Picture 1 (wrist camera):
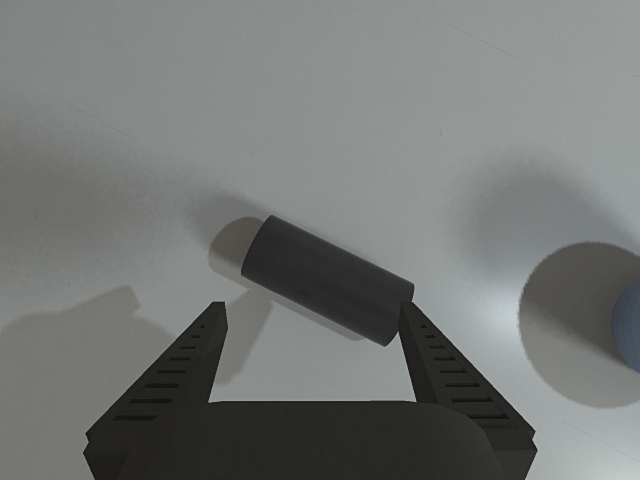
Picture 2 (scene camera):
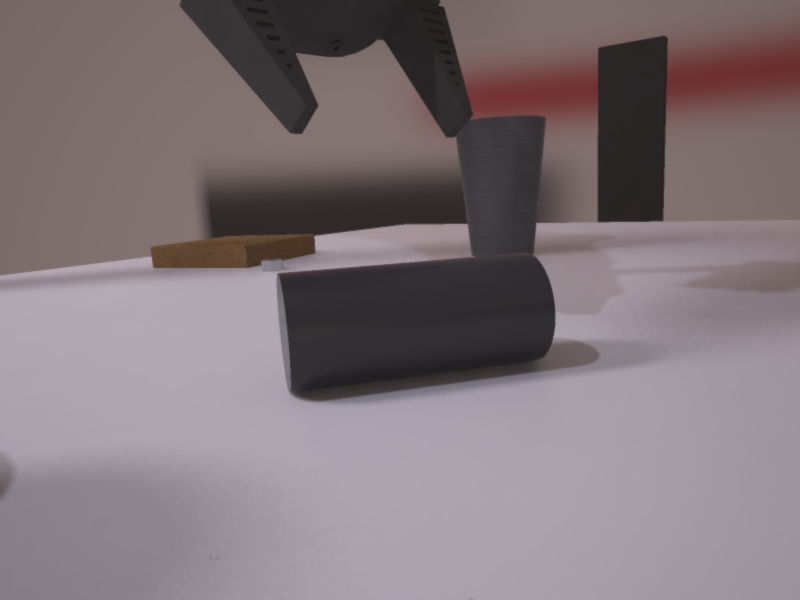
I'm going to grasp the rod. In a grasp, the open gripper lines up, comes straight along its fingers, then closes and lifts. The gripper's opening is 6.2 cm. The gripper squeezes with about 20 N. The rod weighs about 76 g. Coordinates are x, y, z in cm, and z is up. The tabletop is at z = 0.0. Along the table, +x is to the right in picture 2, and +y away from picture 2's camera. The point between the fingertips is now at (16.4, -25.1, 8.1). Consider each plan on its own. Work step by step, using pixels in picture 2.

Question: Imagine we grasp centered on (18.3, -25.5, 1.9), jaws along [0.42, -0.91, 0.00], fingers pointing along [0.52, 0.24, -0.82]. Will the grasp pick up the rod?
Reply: Open fingertips: (413, 295) and (507, 322)
Their height above the table: 1.9 cm
Way in: clear.
The fingers overlap it by 2.5 cm from their tips.
Width at the pads: 3.6 cm
Once gripped, the pads press on it about 5° from head-on.
Weight: about 76 g
Center of mass: (412, 319)
The pads can hold that.
Answer: Yes.

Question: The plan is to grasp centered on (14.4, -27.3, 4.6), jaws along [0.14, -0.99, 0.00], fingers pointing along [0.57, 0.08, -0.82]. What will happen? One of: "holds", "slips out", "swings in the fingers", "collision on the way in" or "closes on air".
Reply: Open fingertips: (327, 232) and (331, 247)
Their height above the table: 4.6 cm
Way in: clear.
Between the pads: nothing. They close 0.7 cm short of it.
Answer: closes on air

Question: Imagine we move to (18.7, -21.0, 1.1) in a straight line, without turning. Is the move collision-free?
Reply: Path of the gripper's tip: (390, 123) to (455, 305)
Height above the table: 8.1 cm to 1.1 cm
Nothing is in the way.
Answer: Yes.

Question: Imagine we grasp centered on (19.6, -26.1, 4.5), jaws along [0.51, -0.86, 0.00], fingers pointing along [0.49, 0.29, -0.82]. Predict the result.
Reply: Open fingertips: (439, 226) and (564, 231)
Their height above the table: 4.5 cm
Way in: clear.
Between the pads: nothing. They close 0.7 cm short of it.
Answer: The fingers miss it, and close on air.

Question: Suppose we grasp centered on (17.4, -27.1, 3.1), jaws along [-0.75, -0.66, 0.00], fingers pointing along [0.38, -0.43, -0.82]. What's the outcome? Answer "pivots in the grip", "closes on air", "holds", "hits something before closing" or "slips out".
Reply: Open fingertips: (347, 294) and (493, 267)
Their height above the table: 3.1 cm
Way in: a finger hits the rod at (332, 290).
Answer: hits something before closing

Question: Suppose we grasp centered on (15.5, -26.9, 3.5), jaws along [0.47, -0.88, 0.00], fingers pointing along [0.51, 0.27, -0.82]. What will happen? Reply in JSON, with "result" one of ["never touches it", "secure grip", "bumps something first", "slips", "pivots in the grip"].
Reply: Open fingertips: (329, 262) and (415, 279)
Their height above the table: 3.5 cm
Way in: clear.
The fingers overlap it by 0.6 cm from their tips.
They meet a corner or a slope.
That's too steep for friction to hold.
Answer: {"result": "slips"}
